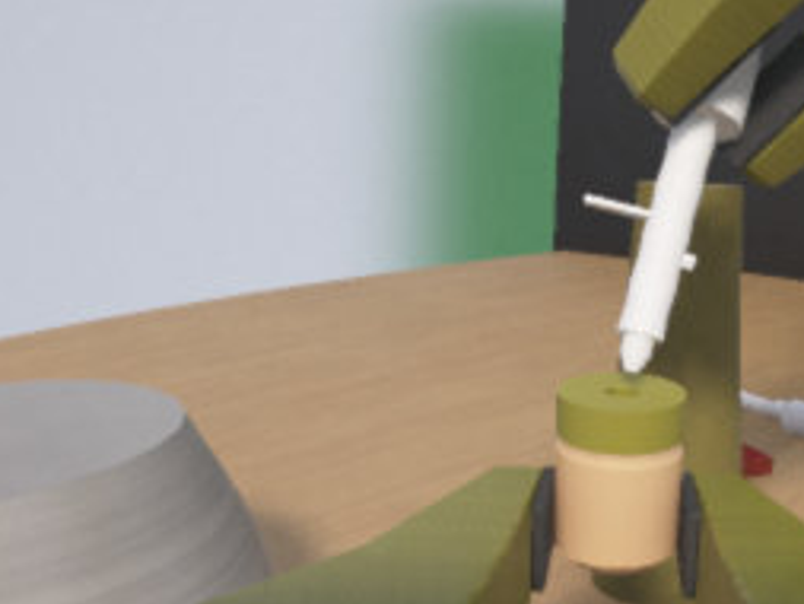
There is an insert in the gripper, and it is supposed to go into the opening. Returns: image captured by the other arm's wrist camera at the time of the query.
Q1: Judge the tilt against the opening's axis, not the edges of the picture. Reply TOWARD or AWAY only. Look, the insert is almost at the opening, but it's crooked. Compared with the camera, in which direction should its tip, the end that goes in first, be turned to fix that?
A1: AWAY

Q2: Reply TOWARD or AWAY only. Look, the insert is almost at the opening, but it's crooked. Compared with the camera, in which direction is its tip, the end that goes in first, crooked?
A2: TOWARD

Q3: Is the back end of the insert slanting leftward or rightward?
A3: It slants rightward.

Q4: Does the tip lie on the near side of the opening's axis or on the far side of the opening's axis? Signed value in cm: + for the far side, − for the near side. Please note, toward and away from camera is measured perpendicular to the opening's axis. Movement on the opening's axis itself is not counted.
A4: +0.12
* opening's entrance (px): (622, 390)
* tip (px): (630, 371)
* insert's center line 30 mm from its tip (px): (684, 168)
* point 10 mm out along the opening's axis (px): (625, 318)
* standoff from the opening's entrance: 0.24 cm
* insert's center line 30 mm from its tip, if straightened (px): (642, 147)
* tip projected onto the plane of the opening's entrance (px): (629, 388)
